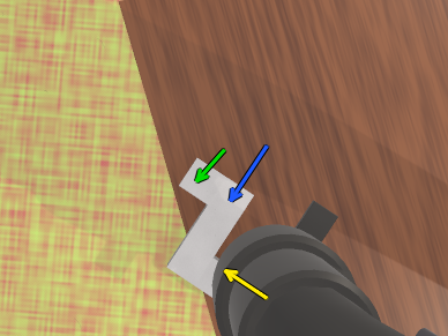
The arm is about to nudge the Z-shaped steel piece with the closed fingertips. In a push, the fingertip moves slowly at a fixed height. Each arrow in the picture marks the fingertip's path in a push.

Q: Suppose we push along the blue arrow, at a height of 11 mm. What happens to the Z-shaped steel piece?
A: It slides along with almost no turn.
